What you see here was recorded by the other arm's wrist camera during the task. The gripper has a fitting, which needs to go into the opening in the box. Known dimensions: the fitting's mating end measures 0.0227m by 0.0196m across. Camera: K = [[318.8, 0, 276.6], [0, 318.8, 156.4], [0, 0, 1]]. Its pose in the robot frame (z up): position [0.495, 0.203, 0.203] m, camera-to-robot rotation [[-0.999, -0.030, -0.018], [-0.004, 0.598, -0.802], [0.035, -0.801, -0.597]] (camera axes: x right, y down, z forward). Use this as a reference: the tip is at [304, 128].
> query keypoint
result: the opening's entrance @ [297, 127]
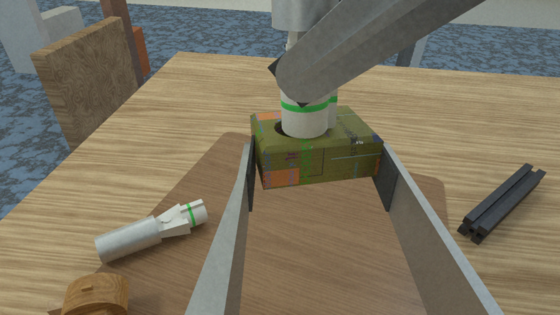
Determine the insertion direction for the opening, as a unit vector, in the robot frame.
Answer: [-0.04, 0.10, -0.99]

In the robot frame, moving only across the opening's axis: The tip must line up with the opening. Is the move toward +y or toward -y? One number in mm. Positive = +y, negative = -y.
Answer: -2

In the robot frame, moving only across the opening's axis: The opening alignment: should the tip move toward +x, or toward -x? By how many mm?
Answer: 3 mm +x

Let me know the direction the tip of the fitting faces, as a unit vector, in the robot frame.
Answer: [-0.08, 0.09, -0.99]

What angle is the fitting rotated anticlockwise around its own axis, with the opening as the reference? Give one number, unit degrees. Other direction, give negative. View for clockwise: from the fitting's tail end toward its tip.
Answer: -3.2

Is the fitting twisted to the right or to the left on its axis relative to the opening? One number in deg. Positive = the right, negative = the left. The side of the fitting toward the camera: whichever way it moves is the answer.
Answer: -3.2

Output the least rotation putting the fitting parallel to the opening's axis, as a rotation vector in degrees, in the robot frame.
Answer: [1, -2, 0]

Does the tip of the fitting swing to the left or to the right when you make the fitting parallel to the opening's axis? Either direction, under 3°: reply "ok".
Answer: ok

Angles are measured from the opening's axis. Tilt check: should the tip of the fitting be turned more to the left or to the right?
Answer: left

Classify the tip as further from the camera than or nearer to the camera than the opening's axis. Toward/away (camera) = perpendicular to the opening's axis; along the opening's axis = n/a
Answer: nearer

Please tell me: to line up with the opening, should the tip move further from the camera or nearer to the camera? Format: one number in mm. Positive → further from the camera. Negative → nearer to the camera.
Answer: 2

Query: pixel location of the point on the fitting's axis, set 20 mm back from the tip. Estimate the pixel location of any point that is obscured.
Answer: [304, 83]

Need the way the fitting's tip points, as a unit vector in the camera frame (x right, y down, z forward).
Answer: [0.04, 0.85, 0.53]

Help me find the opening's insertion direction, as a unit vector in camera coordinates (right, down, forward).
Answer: [0.01, 0.86, 0.52]

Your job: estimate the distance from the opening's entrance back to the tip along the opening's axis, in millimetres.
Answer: 1

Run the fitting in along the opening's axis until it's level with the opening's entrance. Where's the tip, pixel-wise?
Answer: [304, 129]

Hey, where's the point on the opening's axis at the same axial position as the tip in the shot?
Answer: [297, 125]
